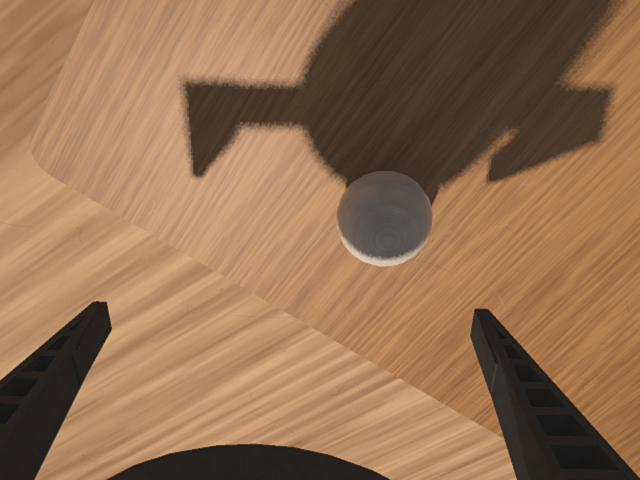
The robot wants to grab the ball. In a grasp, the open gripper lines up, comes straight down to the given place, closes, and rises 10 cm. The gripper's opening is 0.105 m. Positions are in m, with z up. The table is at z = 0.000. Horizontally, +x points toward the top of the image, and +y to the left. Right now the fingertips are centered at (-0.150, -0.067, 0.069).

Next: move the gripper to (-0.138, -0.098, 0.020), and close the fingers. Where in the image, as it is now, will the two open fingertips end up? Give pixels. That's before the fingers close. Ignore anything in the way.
(238, 209) and (534, 214)

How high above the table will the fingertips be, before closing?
0.020 m

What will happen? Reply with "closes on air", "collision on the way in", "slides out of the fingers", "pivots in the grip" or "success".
success

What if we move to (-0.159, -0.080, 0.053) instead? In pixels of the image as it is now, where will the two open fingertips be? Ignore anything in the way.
(172, 310) and (497, 317)

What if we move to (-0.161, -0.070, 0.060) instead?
(134, 327) and (470, 333)
